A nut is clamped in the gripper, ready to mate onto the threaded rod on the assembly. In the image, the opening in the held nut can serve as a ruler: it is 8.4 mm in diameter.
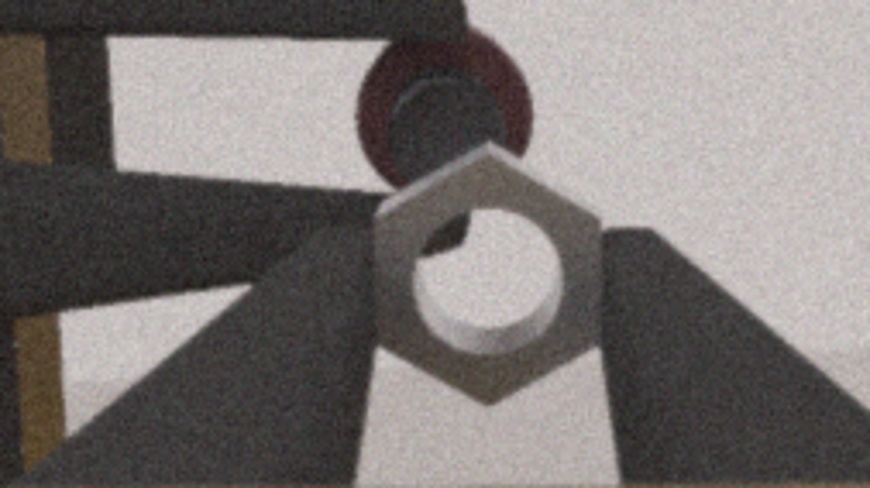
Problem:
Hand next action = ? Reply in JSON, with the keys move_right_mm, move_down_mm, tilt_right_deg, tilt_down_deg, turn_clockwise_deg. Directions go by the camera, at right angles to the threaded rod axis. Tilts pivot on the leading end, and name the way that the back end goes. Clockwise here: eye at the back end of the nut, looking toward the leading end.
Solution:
{"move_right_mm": -2.4, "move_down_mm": -7.0, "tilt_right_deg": 2, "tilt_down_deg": 0, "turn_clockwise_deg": 0}
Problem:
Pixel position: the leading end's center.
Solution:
[488, 260]
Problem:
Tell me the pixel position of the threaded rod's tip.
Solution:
[447, 138]
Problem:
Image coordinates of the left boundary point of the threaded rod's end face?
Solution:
[387, 138]
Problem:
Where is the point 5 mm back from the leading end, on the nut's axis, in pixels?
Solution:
[488, 276]
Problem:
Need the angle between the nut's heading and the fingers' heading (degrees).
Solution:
11°
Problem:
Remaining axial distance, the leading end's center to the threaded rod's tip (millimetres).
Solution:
Can't tell exactly from nearly end-on: roughly 3 to 14 mm. A side view would help.
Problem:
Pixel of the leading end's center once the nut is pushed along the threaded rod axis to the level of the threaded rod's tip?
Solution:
[485, 244]
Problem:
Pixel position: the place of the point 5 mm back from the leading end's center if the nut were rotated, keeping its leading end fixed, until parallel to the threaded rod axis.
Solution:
[492, 277]
